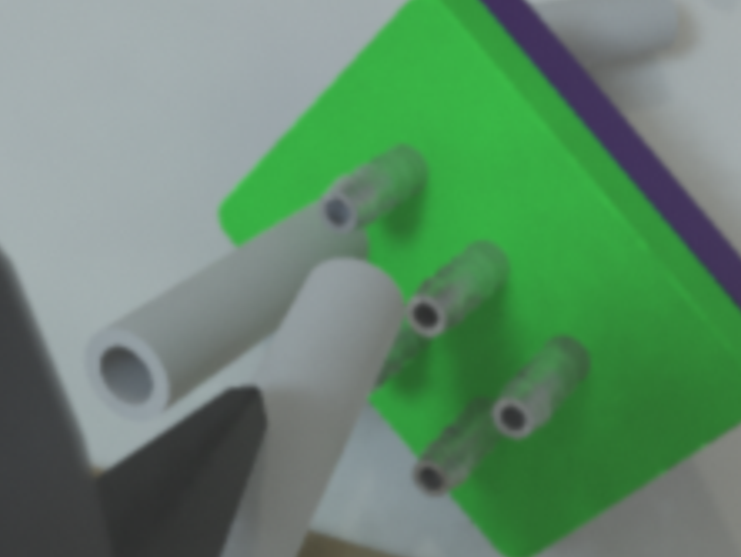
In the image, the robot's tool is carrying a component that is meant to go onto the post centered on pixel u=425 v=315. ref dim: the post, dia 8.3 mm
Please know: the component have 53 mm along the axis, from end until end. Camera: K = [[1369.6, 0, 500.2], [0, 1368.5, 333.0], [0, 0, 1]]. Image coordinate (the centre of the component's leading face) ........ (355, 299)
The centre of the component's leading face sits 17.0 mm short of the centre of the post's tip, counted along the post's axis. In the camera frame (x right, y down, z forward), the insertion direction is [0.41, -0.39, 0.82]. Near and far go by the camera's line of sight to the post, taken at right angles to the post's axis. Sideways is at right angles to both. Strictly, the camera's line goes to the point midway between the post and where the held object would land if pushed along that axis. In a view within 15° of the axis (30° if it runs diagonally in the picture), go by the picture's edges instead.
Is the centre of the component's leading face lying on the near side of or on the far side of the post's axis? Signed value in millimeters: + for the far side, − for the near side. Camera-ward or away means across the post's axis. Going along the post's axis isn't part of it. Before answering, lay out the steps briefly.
Leading end at (355, 299), post at (425, 315)
Gap along the axis ≈ 17.0 mm
Pushed straight on, it lands at (415, 254)
Its miss has a component of 30.4 px to the near side
Scale that way ≈ 5.67 px/mm
Offset = 30.4 / 5.67 = 5.4 mm
Final answer: -5.4
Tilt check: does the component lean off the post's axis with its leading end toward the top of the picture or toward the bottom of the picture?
up
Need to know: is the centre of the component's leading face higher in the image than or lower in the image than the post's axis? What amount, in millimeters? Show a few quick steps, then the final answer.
Leading end at (355, 299), post at (425, 315)
Gap along the axis ≈ 17.0 mm
Pushed straight on, it lands at (415, 254)
Its miss has a component of 54.2 px toward the top of the picture
Scale that way ≈ 7.02 px/mm
Offset = 54.2 / 7.02 = 7.7 mm
Final answer: higher, 7.7 mm
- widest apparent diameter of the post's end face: 45 px
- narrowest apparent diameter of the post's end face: 36 px
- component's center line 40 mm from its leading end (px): (245, 516)
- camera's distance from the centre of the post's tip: 19.8 cm
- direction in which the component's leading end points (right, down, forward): [0.22, -0.61, 0.76]
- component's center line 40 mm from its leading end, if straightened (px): (169, 438)
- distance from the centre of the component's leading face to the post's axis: 9.4 mm
